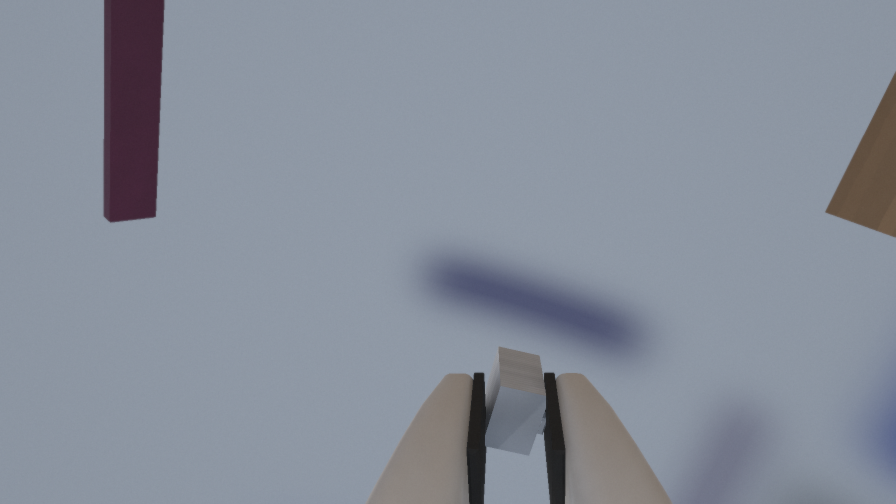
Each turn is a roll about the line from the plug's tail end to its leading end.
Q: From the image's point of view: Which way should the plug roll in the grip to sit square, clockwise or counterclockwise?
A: Counterclockwise
